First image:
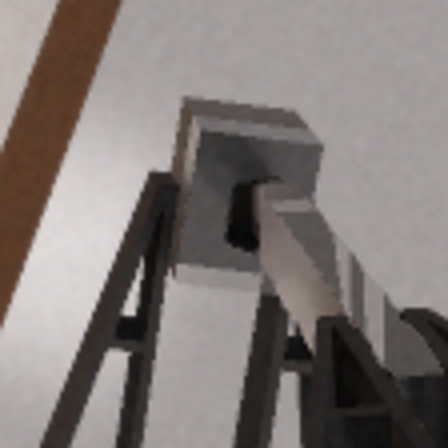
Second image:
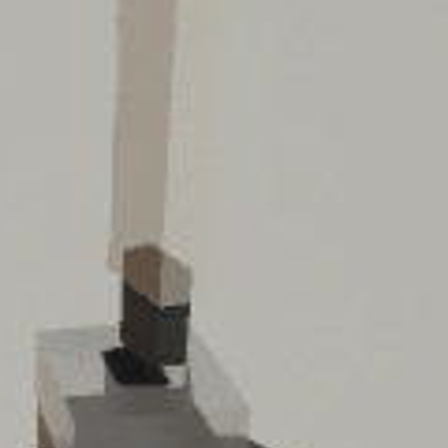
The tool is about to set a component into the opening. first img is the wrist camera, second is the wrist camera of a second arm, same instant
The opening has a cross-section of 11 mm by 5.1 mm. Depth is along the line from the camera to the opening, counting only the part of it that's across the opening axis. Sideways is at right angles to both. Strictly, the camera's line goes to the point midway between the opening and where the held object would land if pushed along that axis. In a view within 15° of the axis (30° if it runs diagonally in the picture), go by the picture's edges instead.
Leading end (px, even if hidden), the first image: [265, 207]
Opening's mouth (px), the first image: [247, 215]
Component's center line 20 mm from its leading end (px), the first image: [295, 249]
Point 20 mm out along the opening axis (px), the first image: [269, 257]
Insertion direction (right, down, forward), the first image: [0.02, -0.30, 0.95]
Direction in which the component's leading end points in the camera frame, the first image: [-0.02, -0.30, 0.95]
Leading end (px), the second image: [150, 351]
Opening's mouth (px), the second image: [133, 366]
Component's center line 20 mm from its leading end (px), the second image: [159, 190]
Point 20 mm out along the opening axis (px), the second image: [134, 205]
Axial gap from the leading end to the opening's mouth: 0.0009 m
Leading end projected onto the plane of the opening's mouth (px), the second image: [150, 357]
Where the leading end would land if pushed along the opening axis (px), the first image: [264, 206]

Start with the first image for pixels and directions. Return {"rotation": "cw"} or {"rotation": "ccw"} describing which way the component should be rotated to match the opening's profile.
{"rotation": "cw"}

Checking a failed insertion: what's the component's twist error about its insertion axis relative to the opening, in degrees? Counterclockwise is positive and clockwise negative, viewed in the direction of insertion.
13°

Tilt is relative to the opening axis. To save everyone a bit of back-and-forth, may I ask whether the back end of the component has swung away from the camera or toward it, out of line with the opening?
Away
